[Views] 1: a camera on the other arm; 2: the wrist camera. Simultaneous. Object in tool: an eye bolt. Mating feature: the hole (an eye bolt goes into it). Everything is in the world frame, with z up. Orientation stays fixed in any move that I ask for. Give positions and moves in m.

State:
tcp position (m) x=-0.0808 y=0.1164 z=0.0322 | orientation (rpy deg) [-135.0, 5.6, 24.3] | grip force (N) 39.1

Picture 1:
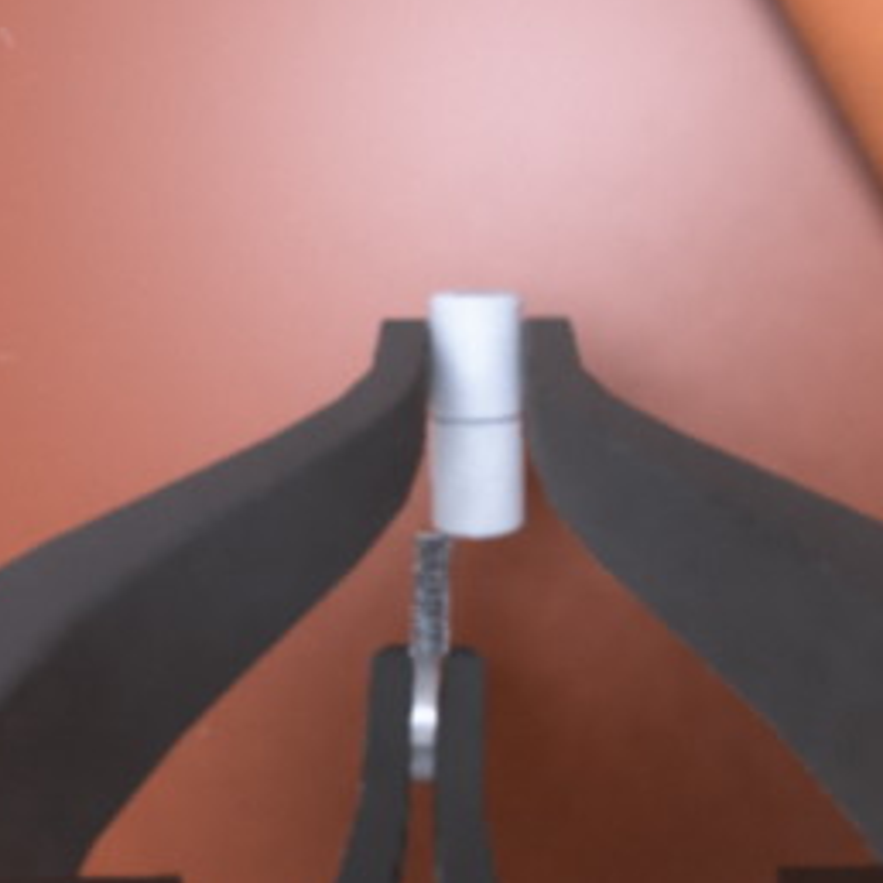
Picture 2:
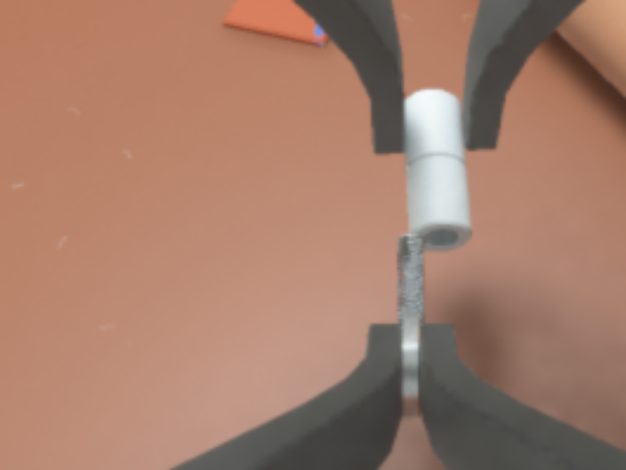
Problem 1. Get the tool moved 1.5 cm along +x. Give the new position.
x=-0.0658 y=0.1164 z=0.0322
